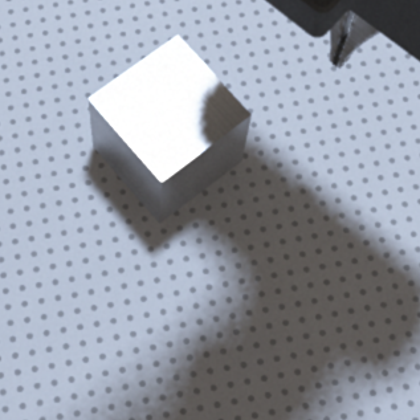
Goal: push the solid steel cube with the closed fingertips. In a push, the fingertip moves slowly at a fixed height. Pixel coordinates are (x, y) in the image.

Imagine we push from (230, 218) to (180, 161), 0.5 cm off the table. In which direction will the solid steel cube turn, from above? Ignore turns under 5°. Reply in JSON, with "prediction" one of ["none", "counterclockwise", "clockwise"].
{"prediction": "none"}
